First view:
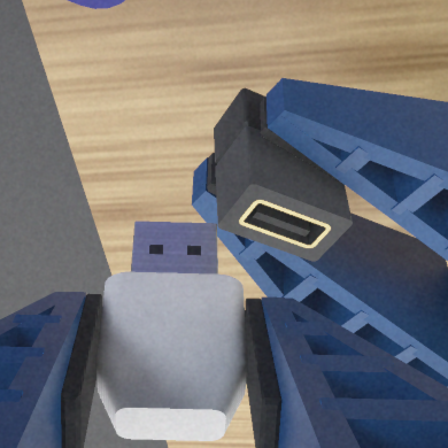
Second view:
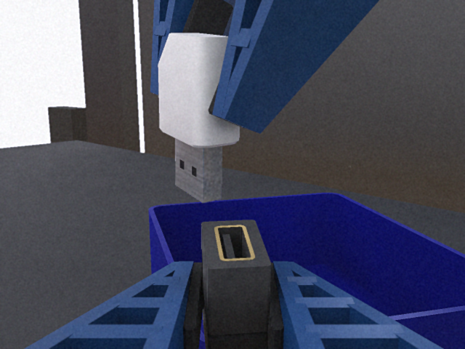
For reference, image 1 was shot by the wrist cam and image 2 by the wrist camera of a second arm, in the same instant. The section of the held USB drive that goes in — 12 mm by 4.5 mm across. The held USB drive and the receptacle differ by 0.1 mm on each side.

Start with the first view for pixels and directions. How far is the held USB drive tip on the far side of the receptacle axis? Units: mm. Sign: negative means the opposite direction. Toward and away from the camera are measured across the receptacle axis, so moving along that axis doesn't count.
-4
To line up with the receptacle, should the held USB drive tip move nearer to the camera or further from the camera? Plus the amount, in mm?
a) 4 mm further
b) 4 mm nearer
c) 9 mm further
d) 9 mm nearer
a
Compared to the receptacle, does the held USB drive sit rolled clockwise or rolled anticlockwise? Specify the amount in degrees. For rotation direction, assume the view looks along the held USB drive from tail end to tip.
Anticlockwise, 26°
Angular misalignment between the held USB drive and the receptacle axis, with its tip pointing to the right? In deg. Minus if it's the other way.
1
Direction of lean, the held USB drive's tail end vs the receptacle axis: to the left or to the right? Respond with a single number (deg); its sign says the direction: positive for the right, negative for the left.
-1
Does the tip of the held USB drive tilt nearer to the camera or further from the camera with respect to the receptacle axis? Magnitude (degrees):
Further, 2°
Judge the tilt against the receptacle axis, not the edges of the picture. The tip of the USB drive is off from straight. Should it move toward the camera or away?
toward
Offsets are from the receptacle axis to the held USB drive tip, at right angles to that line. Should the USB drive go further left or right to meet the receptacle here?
right
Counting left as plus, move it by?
-16 mm
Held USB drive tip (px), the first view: (175, 231)
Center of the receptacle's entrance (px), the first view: (285, 224)
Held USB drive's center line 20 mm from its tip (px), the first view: (172, 344)
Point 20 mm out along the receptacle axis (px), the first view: (299, 334)
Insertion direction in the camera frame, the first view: [0.00, -0.69, 0.73]
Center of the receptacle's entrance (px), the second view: (233, 241)
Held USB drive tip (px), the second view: (197, 192)
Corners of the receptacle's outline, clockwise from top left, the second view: (217, 227), (241, 226), (251, 257), (223, 259)
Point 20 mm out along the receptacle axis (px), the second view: (234, 135)
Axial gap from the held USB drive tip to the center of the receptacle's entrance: 3 mm
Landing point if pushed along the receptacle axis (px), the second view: (198, 208)
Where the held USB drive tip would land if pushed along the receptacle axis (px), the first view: (175, 214)
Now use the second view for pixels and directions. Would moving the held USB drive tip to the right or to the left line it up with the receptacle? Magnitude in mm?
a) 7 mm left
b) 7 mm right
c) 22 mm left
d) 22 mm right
b
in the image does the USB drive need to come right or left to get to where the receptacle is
right
